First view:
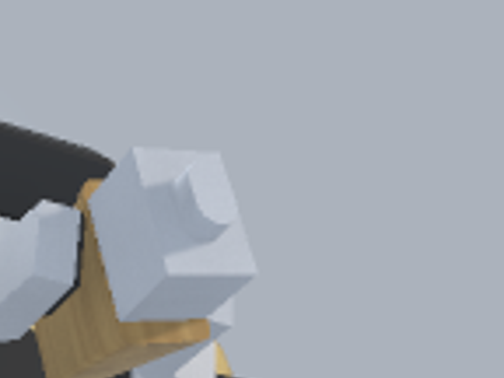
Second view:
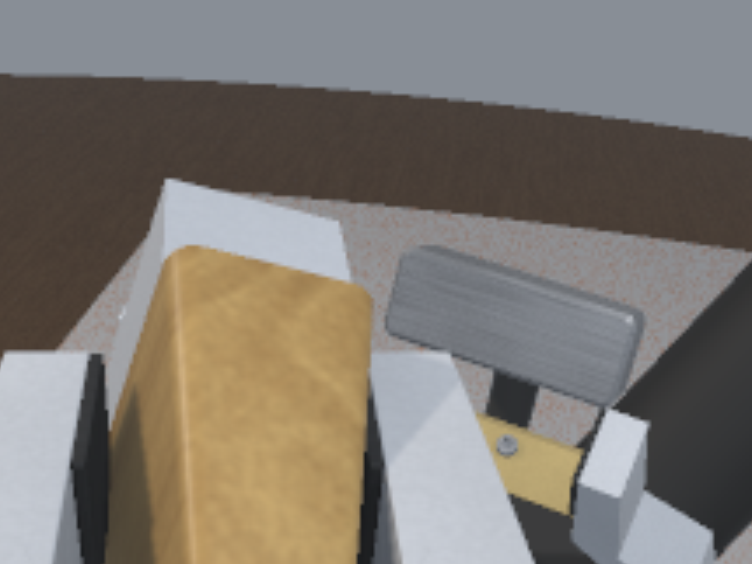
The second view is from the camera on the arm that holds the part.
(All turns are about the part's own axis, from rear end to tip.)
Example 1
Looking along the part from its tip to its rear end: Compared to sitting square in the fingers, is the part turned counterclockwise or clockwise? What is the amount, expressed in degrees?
17° counterclockwise
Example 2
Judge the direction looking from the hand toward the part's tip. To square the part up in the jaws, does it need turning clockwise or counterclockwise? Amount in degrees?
17° counterclockwise
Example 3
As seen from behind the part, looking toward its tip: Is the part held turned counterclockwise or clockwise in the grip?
clockwise
